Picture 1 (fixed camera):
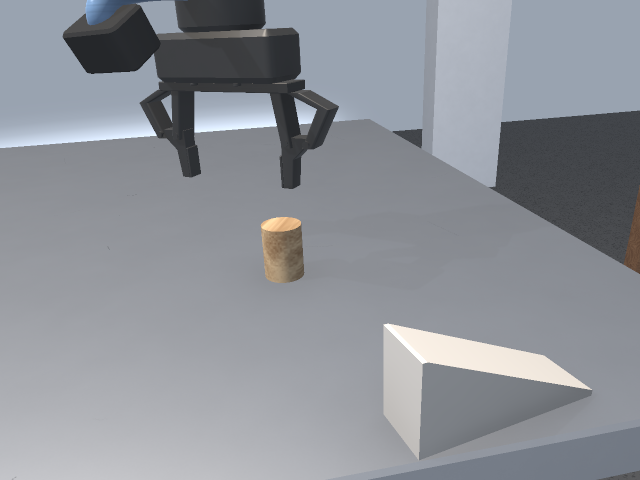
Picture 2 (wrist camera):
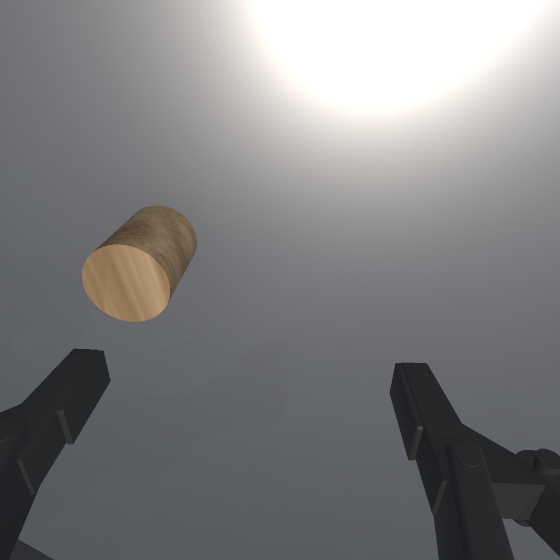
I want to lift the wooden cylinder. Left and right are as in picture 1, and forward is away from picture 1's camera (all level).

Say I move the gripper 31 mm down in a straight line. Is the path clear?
No.
